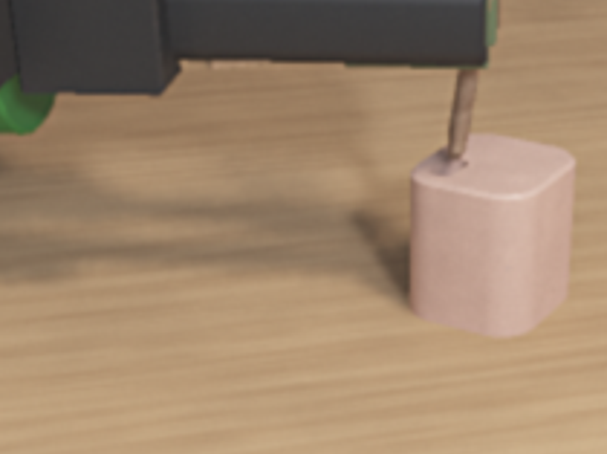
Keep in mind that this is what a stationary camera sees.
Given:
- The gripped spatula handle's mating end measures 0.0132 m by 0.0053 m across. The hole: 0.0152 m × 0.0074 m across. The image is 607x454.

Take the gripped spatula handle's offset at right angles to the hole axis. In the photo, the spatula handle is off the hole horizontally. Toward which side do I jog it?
The left side

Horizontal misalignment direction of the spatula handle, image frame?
right

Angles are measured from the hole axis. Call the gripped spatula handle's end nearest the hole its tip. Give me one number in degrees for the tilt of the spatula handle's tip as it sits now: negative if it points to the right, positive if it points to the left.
+8°

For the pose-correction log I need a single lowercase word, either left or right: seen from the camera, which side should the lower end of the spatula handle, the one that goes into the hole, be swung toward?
right

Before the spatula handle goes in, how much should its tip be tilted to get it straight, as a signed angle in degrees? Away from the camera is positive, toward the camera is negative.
-8°

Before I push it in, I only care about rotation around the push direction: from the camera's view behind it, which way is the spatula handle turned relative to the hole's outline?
Counterclockwise

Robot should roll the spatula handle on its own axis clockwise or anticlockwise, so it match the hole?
clockwise
